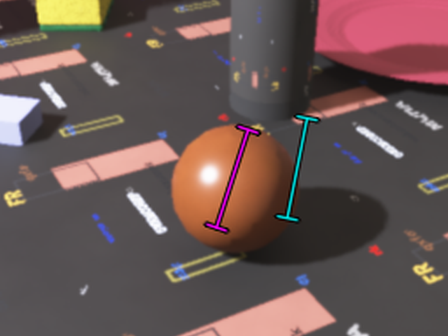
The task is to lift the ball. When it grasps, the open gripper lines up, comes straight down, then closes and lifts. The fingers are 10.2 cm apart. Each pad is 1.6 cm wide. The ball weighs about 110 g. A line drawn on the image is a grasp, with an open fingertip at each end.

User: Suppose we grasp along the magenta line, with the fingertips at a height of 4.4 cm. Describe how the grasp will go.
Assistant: It's held firmly, and lifts cleanly.
